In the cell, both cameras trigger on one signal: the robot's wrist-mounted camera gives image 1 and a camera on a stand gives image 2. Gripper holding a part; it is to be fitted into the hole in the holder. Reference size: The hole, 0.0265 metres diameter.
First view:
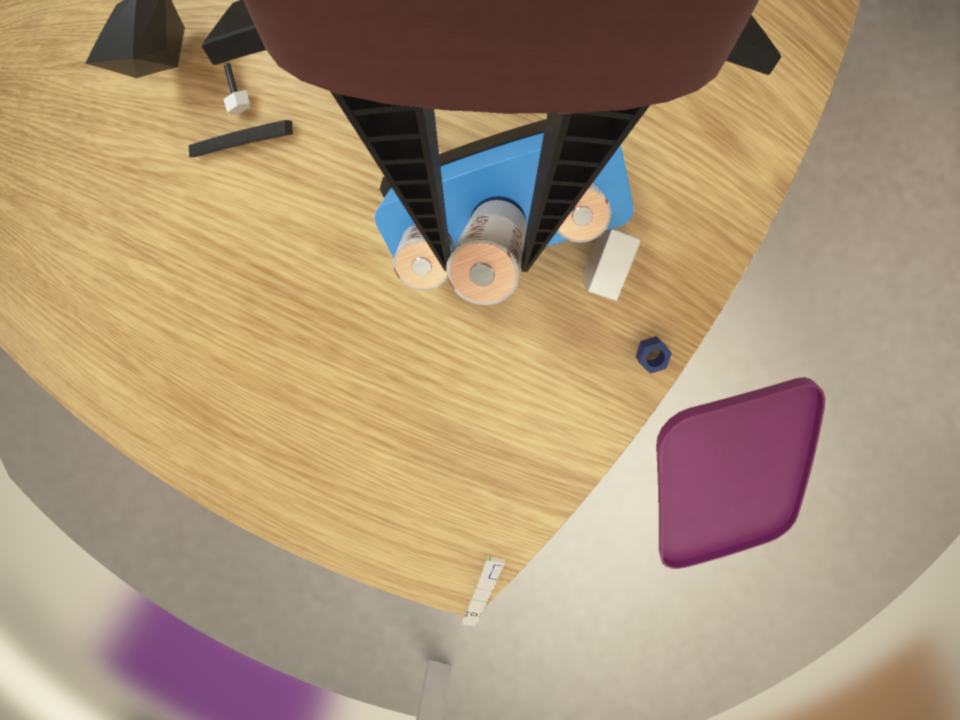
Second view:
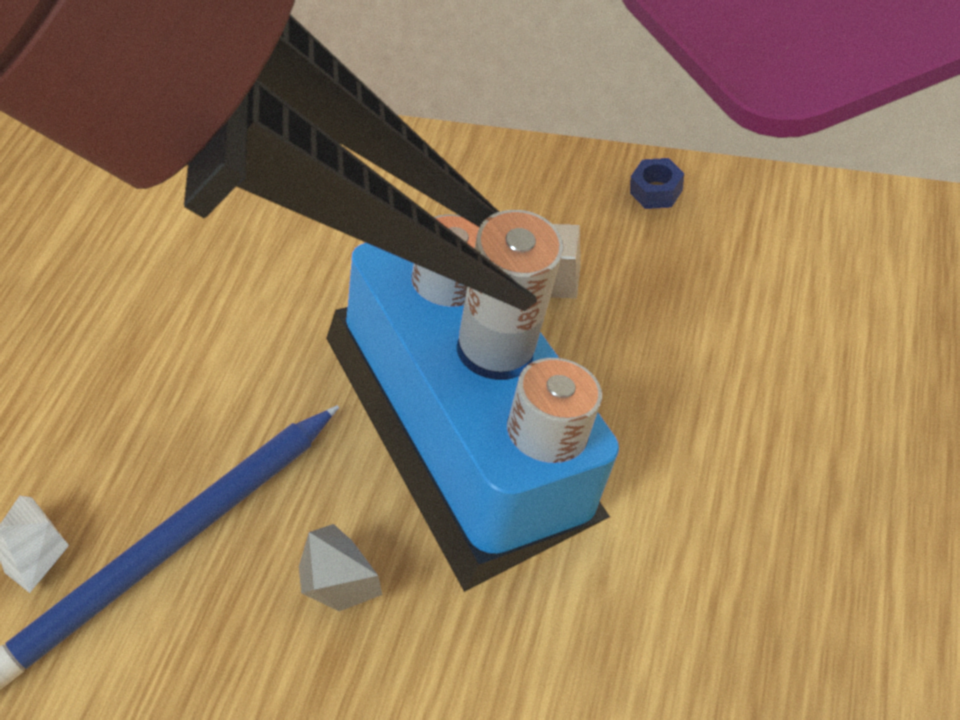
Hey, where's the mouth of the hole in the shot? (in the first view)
(498, 222)
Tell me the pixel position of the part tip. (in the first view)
(498, 226)
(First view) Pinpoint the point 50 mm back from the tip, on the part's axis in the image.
(482, 273)
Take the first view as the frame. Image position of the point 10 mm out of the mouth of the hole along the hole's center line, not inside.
(499, 230)
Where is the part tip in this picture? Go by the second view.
(497, 339)
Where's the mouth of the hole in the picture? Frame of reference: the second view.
(495, 351)
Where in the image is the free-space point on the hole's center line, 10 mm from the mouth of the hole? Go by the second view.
(499, 330)
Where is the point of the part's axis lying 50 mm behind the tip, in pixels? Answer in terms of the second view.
(520, 241)
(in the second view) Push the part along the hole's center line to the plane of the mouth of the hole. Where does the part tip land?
(495, 351)
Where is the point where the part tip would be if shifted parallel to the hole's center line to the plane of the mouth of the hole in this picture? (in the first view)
(497, 222)
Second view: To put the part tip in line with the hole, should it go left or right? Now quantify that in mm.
0 mm
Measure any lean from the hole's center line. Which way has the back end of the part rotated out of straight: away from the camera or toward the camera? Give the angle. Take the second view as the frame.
Toward the camera, 9°
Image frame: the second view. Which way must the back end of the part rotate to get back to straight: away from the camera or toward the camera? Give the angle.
Away from the camera, 9°
